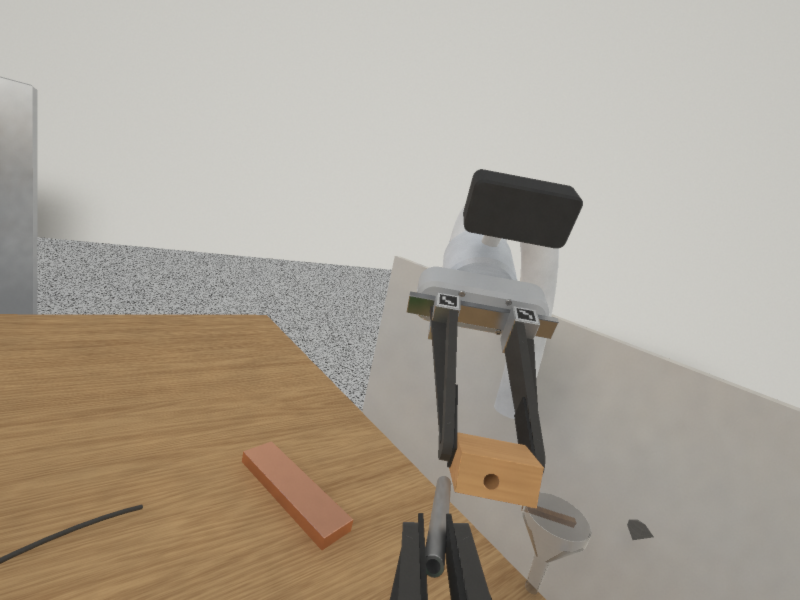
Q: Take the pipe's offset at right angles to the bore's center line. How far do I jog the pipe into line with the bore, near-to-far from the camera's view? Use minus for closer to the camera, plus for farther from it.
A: +7.6 mm
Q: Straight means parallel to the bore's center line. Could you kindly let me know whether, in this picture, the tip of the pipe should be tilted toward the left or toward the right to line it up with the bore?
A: The tip should be tilted toward the left.
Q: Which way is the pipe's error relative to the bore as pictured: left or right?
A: Left
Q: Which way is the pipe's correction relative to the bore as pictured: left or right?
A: Right
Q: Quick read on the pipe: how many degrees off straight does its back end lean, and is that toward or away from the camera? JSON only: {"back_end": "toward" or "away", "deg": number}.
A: {"back_end": "toward", "deg": 6}
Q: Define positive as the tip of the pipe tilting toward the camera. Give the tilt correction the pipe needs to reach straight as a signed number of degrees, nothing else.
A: 6
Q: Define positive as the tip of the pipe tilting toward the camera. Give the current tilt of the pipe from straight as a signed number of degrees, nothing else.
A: -6
